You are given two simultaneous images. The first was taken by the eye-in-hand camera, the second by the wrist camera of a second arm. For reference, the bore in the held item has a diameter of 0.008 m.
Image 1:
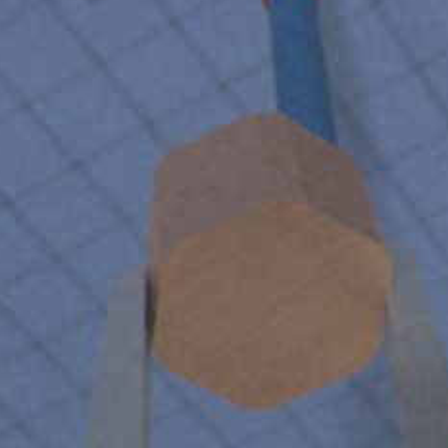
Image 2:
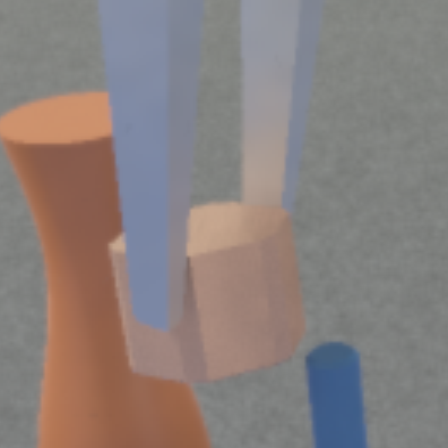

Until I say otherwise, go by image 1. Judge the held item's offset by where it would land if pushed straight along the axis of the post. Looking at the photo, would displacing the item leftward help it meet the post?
No
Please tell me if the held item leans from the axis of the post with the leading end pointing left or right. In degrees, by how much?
4° left
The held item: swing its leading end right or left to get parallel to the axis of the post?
right
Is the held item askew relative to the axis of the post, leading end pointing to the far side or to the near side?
far side
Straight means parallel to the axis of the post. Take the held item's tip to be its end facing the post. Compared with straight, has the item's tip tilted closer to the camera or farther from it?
Farther from the camera.
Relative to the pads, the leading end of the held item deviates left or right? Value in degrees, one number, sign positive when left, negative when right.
4
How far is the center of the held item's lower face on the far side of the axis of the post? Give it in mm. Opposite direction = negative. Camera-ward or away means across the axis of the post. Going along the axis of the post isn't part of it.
-13.8
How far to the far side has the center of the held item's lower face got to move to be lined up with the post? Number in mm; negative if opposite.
13.8
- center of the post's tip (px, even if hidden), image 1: (326, 288)
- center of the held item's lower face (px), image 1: (253, 211)
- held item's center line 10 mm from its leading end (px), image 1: (264, 263)
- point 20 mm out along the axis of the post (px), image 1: (342, 416)
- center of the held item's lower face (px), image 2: (219, 350)
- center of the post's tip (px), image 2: (331, 351)
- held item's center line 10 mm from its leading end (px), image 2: (209, 282)
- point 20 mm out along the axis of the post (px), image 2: (319, 220)
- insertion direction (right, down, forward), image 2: [0.06, 0.91, 0.40]
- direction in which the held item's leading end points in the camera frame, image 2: [0.11, 0.95, 0.30]
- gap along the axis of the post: 1.8 mm
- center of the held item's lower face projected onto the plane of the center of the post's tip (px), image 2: (220, 361)
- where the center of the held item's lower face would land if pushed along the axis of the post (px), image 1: (253, 201)
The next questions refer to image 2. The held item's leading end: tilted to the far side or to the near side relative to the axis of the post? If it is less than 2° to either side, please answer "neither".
near side
